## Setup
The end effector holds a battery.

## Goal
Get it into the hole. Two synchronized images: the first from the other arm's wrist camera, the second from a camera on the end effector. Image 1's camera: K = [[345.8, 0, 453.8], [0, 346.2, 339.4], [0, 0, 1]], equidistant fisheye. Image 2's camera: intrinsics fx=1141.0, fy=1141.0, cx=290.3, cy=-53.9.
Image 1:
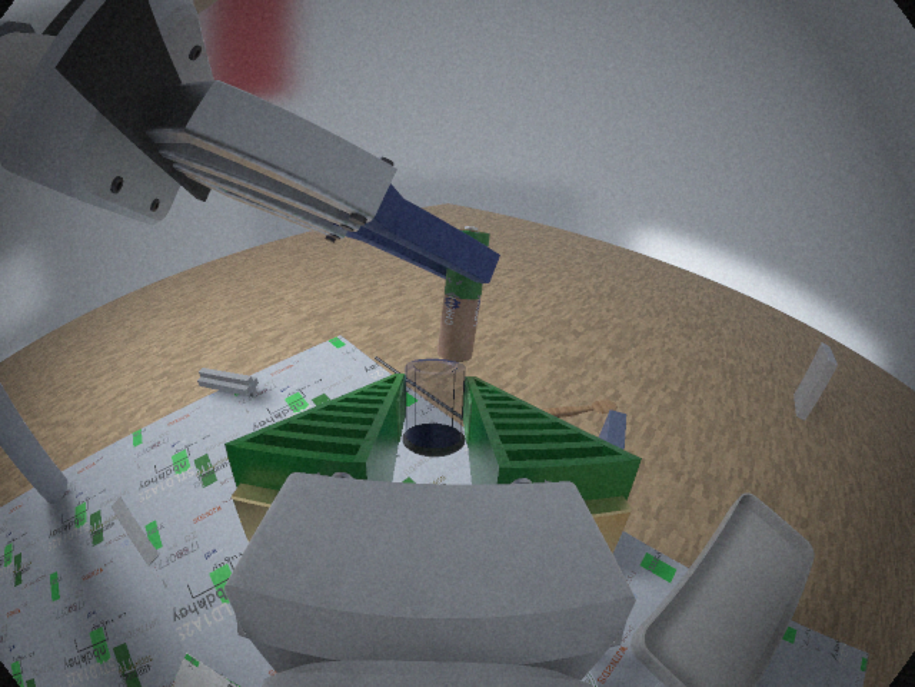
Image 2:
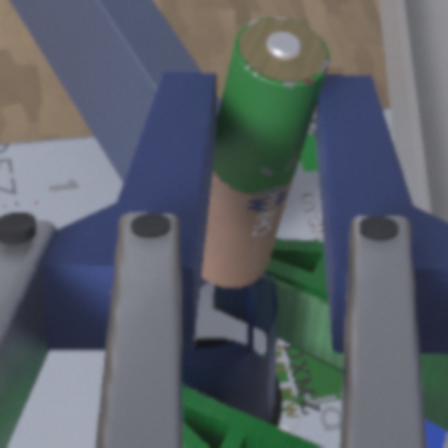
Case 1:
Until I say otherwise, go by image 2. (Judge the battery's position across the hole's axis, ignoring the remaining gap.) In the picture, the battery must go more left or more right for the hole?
More left
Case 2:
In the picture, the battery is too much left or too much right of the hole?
Too much right
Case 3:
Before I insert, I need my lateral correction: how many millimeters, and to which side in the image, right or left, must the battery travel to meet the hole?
4.0 mm, left
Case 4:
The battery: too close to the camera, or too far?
Too far
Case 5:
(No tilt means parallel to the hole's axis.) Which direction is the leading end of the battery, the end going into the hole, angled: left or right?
left
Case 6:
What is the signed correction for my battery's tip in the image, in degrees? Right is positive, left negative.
10°
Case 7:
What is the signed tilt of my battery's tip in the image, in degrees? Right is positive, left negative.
-10°
